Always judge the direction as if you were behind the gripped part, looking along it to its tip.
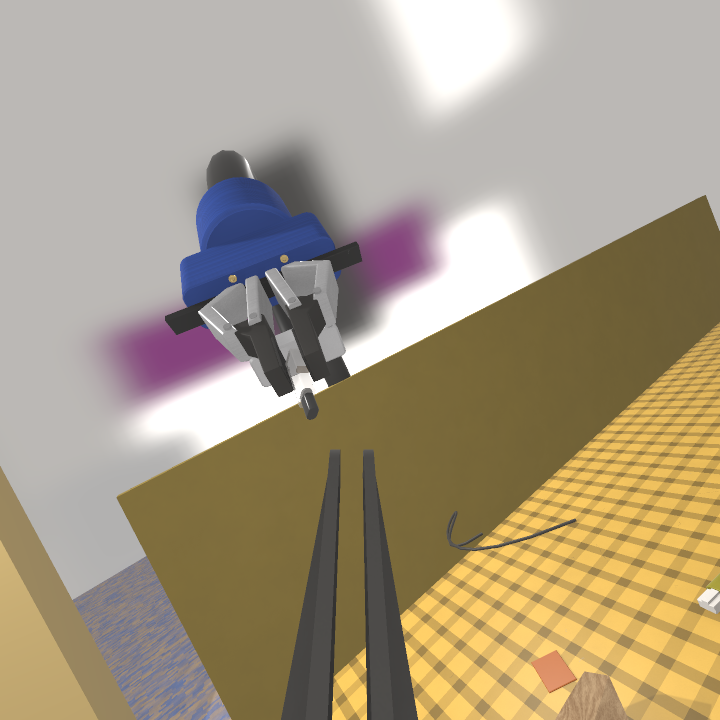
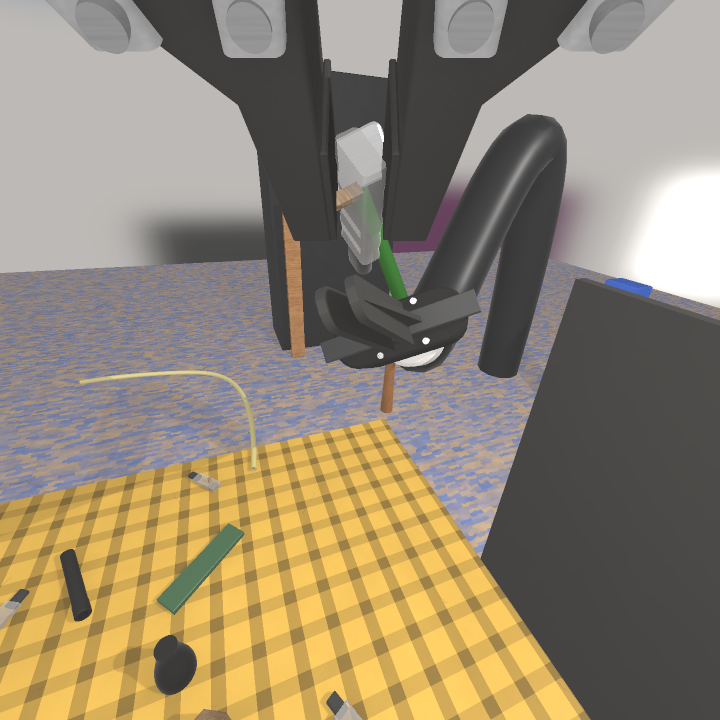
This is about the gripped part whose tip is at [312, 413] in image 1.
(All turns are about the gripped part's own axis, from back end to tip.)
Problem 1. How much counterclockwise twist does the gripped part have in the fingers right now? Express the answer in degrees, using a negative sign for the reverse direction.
31
